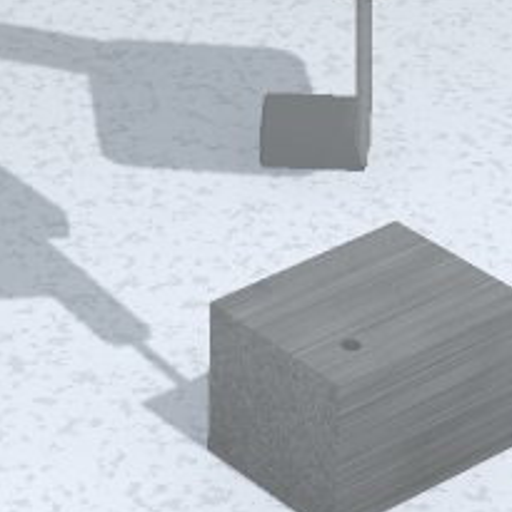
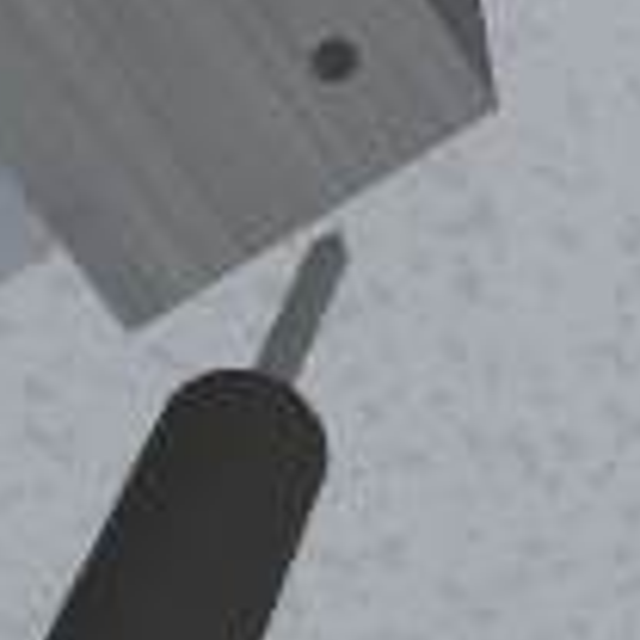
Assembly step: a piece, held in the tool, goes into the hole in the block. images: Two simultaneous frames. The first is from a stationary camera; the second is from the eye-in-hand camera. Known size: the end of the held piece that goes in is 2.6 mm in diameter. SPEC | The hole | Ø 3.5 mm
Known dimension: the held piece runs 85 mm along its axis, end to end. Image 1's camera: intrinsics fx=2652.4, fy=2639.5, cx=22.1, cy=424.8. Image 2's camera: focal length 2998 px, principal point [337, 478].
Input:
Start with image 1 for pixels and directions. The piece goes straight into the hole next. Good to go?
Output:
Not yet. Tilt the piece's tail end 2 degrees right and 10 degrees to the near side, pivoting on its tip. Then guide it straight in.

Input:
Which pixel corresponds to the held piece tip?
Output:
[363, 165]

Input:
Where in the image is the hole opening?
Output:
[351, 345]

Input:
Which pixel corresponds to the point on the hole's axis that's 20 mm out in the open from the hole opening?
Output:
[356, 246]

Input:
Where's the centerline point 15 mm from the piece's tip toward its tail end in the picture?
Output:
[363, 79]

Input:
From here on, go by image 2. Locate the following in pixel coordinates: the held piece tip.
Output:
[337, 232]

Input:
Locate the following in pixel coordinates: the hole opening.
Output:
[334, 60]

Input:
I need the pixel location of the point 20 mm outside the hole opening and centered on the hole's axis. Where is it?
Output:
[336, 152]

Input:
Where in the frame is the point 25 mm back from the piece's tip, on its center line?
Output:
[265, 394]

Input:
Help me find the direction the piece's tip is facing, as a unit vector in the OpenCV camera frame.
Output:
[0.17, -0.45, 0.88]

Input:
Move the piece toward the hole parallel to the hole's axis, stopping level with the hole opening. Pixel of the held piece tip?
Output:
[334, 56]

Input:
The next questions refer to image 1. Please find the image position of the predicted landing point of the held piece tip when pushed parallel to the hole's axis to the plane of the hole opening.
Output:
[353, 345]

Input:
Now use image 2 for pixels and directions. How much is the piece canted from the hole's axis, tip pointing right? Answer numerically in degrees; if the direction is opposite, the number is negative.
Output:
10

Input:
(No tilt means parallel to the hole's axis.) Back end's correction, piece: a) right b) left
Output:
a
